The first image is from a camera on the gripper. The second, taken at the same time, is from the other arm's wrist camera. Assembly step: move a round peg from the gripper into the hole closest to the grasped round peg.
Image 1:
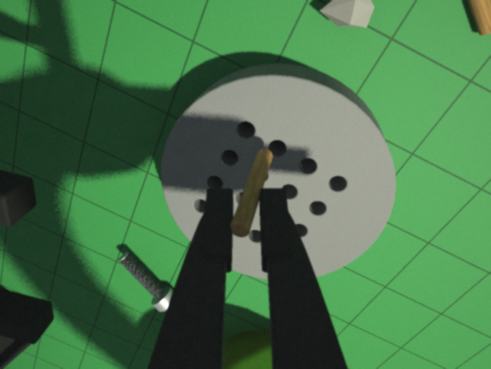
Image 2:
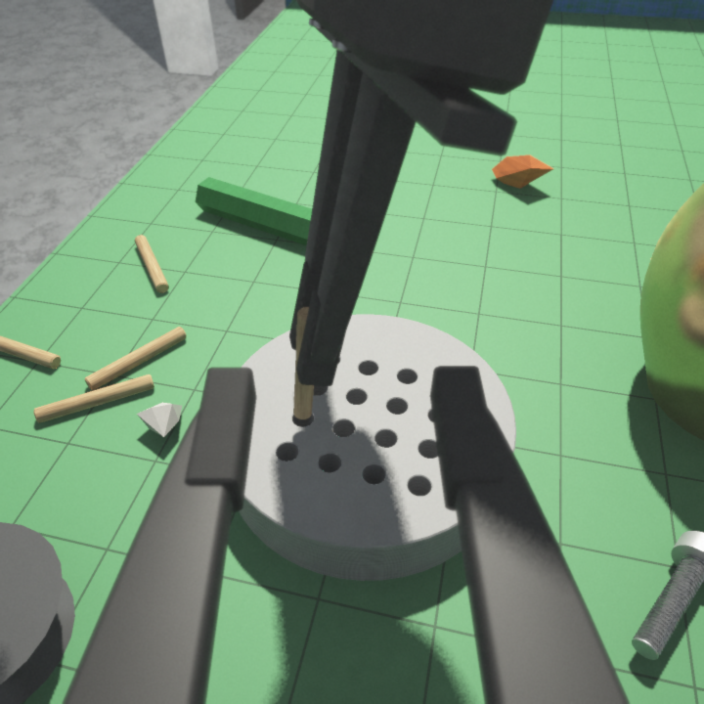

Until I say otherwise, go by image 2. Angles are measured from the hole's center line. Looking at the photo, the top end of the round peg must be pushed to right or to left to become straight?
left

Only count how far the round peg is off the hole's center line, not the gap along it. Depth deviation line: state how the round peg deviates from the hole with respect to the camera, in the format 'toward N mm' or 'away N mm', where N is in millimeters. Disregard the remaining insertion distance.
toward 4.2 mm
